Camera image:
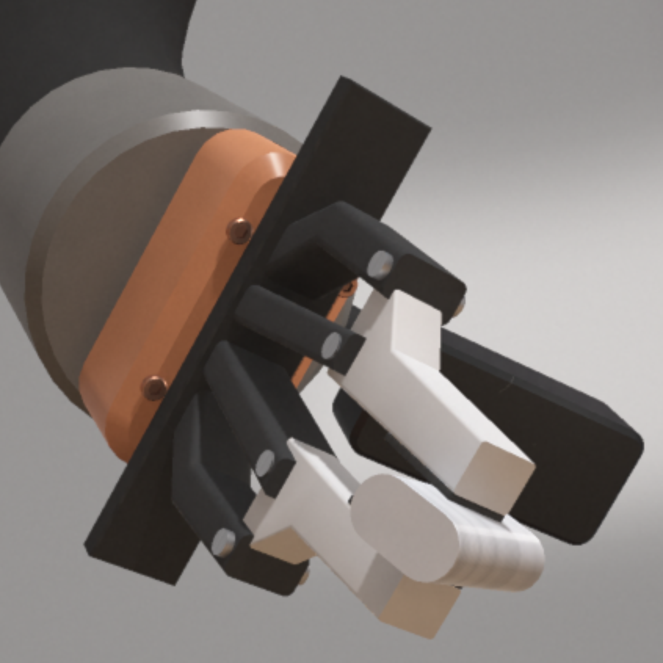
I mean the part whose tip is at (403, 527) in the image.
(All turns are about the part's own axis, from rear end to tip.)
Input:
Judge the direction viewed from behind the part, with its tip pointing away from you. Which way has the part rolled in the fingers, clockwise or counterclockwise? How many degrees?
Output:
counterclockwise, 2°
